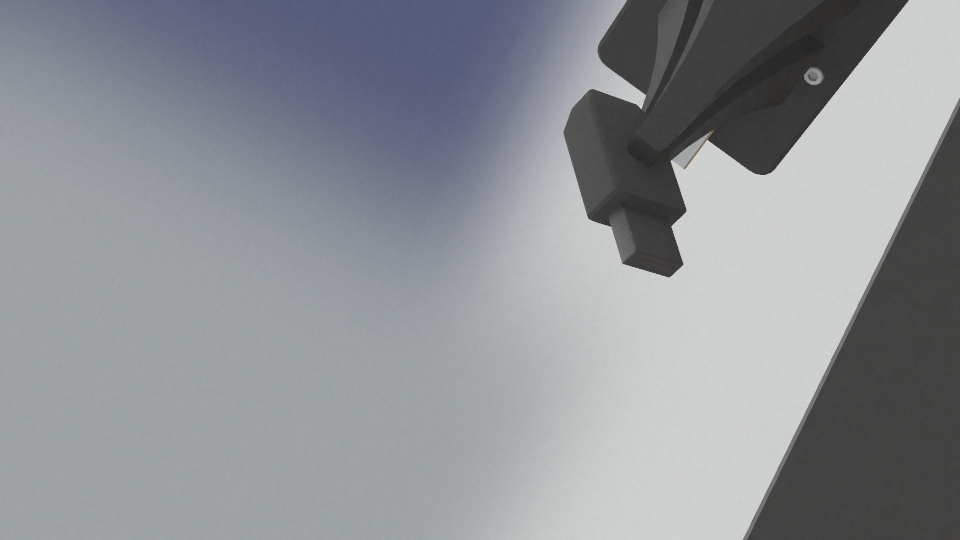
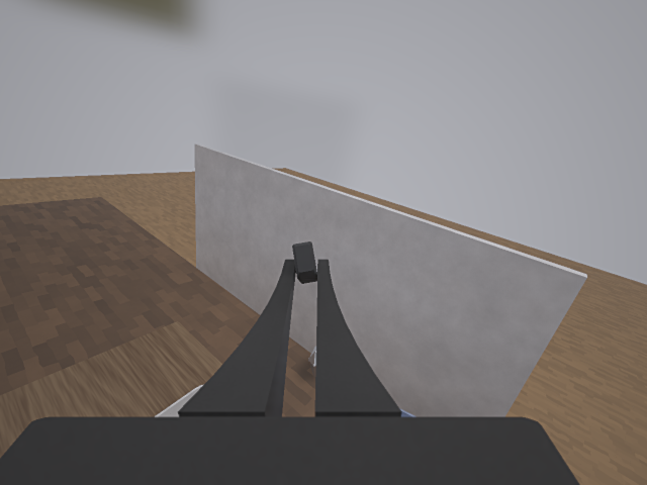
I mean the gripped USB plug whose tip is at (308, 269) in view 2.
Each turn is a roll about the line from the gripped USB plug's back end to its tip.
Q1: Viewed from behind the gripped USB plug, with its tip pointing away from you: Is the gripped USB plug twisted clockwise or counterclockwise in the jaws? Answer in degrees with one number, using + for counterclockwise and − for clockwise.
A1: 10
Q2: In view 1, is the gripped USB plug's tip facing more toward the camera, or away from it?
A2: Toward
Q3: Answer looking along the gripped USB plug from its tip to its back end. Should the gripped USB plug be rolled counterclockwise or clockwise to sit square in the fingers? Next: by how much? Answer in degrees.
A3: 10° counterclockwise
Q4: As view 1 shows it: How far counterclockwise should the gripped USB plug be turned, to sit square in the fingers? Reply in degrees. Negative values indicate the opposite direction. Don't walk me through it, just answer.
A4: 10
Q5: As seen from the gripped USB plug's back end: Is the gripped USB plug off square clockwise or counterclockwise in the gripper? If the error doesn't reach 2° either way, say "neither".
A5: Counterclockwise
